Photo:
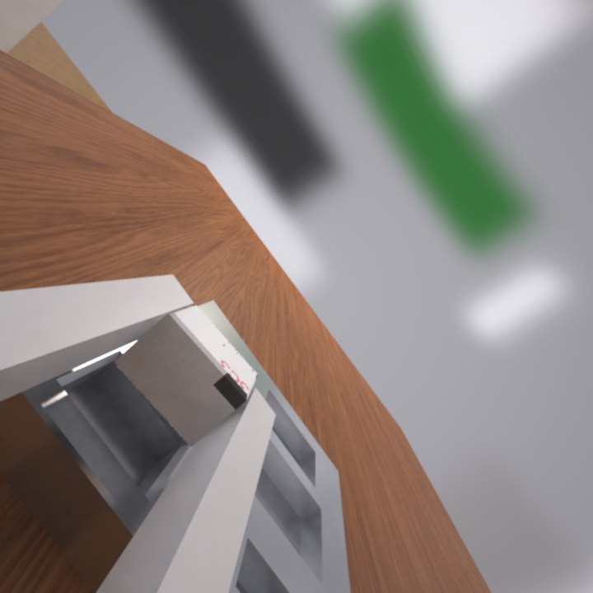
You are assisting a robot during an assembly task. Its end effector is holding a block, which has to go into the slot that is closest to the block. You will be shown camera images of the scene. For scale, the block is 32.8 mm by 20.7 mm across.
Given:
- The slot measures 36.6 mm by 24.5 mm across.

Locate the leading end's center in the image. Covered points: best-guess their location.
(165, 393)
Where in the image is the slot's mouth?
(133, 416)
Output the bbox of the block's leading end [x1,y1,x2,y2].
[116, 349, 207, 444]
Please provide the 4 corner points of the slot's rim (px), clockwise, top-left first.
(66, 382), (120, 356), (185, 443), (150, 491)
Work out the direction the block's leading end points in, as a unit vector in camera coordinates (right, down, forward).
[-0.75, 0.65, 0.09]
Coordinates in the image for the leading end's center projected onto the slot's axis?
(157, 400)
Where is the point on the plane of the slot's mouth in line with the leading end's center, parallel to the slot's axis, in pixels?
(143, 409)
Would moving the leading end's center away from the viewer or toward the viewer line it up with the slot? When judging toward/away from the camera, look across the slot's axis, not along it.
toward
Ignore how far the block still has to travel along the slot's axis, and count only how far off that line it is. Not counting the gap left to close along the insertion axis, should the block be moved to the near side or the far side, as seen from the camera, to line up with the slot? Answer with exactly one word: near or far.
near
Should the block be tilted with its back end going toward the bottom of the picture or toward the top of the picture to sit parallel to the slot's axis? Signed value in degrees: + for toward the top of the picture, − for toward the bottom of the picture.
-6
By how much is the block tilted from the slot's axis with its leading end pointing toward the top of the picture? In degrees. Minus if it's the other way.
-6
